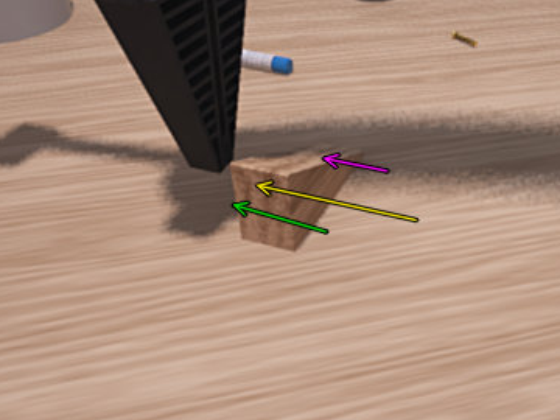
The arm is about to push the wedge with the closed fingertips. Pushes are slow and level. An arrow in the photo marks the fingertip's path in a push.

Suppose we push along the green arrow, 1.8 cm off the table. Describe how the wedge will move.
It slides, and turns clockwise by about 45° (seen from above).
